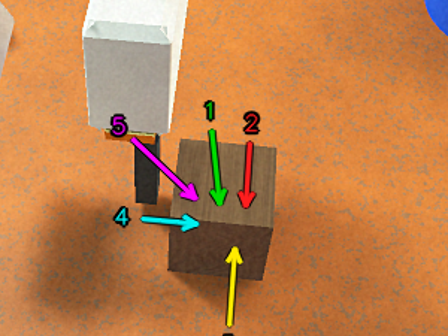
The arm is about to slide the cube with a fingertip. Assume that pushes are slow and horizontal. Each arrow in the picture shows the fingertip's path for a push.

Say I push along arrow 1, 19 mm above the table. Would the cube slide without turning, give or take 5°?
Yes.
